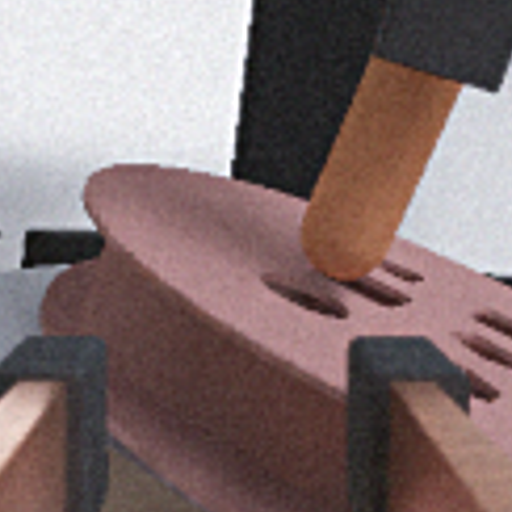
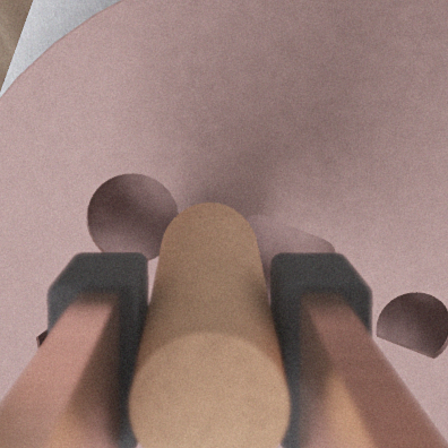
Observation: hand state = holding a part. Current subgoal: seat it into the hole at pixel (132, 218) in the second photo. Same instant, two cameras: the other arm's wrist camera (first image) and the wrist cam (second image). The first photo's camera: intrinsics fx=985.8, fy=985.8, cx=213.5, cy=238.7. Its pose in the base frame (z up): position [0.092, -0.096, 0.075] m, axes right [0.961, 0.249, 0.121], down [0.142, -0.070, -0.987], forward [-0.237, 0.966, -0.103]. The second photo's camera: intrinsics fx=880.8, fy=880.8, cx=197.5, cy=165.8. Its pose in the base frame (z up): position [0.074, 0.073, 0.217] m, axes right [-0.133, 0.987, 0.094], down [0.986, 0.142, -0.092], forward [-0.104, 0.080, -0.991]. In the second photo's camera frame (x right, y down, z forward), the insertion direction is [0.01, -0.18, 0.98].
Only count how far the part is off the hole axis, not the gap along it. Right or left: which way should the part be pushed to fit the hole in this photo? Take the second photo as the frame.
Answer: It should be pushed to the left.

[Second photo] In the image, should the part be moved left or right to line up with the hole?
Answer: Left

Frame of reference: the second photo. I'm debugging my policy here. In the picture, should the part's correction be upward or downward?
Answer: Upward
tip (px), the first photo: (328, 273)
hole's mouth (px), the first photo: (304, 294)
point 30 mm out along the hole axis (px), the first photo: (373, 138)
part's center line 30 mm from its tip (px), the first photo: (392, 128)
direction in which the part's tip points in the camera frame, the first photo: [-0.37, 0.90, 0.23]
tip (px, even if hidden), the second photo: (209, 238)
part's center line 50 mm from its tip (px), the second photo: (209, 336)
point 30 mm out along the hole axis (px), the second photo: (115, 264)
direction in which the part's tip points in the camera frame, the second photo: [0.01, -0.18, 0.98]
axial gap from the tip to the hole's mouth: 2 mm
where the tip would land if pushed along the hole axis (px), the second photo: (209, 235)
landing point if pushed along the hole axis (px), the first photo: (324, 282)
